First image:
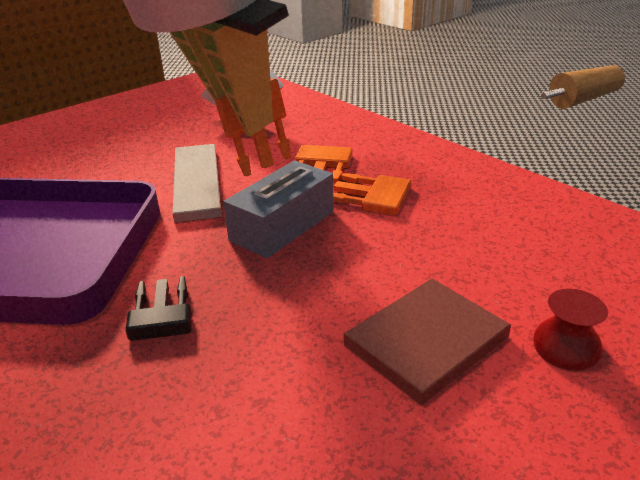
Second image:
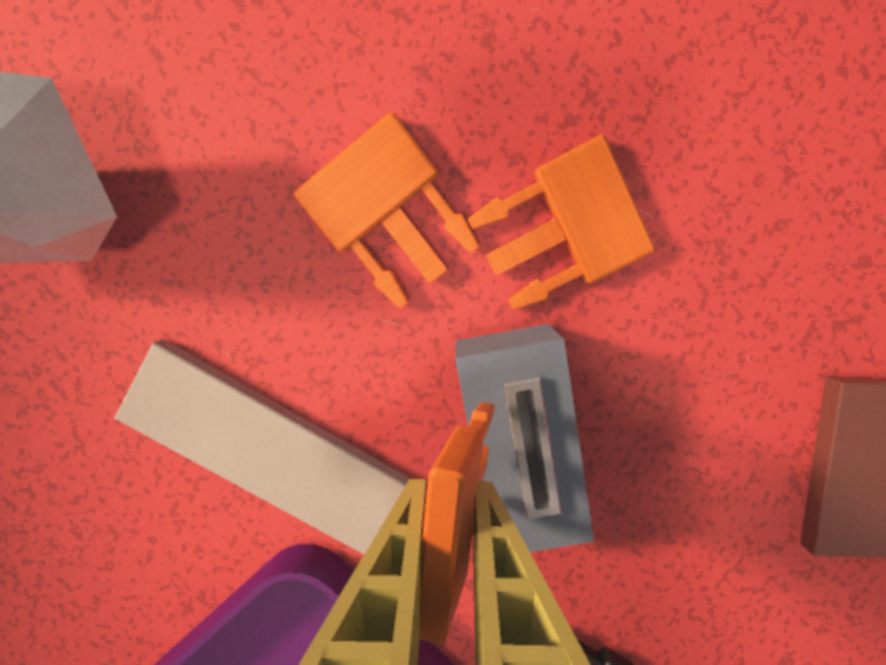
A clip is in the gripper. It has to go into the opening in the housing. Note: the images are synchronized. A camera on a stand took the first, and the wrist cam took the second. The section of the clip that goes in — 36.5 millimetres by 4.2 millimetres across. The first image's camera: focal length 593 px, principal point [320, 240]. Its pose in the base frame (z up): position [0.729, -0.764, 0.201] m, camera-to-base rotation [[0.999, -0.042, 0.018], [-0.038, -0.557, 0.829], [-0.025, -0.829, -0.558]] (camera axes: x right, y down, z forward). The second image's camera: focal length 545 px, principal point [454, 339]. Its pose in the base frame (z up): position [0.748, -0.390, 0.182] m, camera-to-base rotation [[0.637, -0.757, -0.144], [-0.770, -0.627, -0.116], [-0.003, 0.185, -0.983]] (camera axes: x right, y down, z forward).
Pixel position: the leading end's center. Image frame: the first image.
[267, 166]
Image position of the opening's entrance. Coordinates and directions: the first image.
[283, 181]
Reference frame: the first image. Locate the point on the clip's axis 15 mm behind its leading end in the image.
[261, 143]
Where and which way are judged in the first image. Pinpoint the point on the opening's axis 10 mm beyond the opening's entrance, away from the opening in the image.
[282, 166]
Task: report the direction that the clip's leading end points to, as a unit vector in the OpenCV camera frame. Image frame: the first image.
[0.22, 0.88, 0.43]
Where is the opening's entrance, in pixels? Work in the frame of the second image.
[533, 451]
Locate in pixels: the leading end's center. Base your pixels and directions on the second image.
[481, 456]
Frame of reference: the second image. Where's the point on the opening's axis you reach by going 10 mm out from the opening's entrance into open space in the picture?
[538, 465]
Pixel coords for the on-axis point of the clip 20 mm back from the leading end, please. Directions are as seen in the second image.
[466, 491]
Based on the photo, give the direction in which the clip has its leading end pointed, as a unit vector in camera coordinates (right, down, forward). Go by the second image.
[0.23, -0.24, 0.94]
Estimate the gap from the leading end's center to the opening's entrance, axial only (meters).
0.0043
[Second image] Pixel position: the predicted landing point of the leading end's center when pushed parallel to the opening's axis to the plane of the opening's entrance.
[480, 450]
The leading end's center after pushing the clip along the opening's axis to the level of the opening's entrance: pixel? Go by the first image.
[268, 172]
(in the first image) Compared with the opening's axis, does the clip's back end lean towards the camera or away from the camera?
away
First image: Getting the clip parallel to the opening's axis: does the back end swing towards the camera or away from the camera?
towards
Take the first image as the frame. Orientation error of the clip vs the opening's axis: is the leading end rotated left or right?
right
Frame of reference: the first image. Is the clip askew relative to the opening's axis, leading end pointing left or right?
right
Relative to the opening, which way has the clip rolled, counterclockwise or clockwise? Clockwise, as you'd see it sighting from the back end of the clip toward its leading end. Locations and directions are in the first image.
clockwise
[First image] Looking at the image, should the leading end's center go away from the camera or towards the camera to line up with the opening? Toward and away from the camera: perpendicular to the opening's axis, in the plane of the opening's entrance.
towards
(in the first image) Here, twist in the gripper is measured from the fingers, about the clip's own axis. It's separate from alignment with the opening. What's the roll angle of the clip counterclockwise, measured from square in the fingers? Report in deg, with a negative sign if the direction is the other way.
-4
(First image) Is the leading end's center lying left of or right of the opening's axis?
left
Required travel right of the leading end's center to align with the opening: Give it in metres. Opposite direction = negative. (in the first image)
0.0090
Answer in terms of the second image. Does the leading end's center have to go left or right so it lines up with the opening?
right
